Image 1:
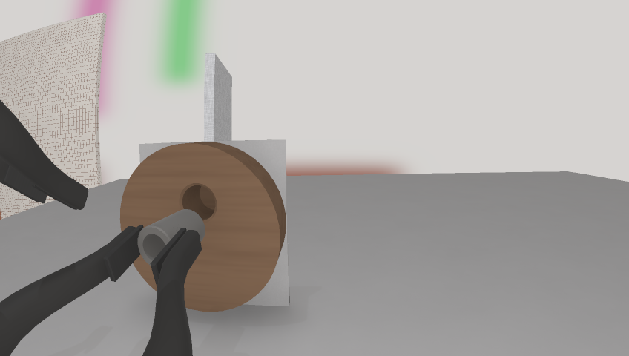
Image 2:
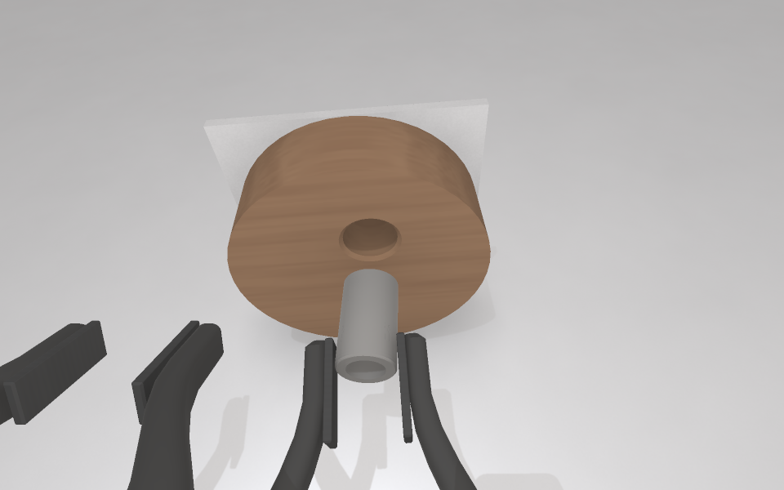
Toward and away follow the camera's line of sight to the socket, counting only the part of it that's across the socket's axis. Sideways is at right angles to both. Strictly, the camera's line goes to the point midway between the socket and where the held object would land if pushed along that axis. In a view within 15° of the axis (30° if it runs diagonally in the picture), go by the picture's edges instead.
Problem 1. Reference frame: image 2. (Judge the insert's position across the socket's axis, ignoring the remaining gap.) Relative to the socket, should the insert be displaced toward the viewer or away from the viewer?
Toward the viewer
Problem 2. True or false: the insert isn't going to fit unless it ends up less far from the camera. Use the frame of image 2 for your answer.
True
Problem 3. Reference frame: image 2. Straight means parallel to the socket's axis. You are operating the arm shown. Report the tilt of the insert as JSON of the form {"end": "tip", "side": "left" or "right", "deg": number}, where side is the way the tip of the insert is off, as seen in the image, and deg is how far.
{"end": "tip", "side": "right", "deg": 4}
